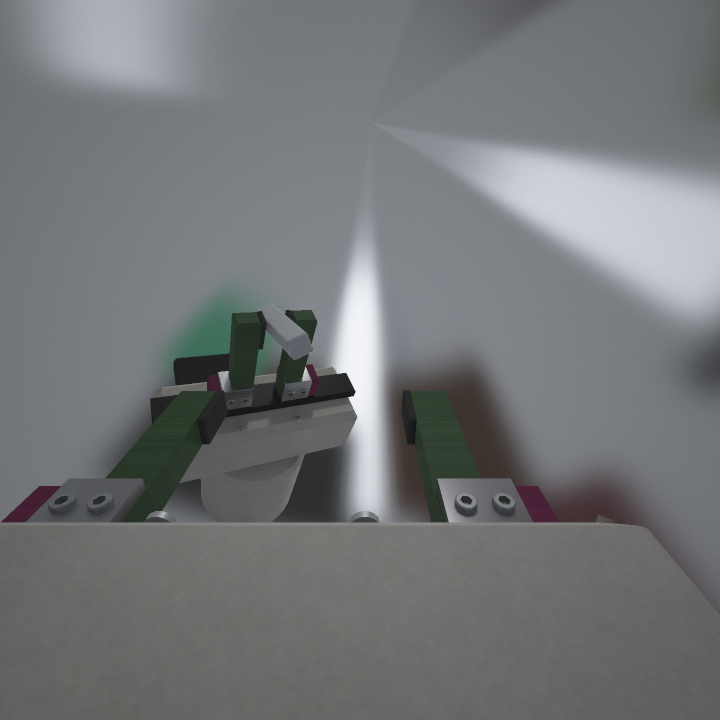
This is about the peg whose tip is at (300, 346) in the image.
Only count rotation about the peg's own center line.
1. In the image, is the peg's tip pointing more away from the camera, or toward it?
toward
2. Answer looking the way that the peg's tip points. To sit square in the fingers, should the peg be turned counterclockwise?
yes
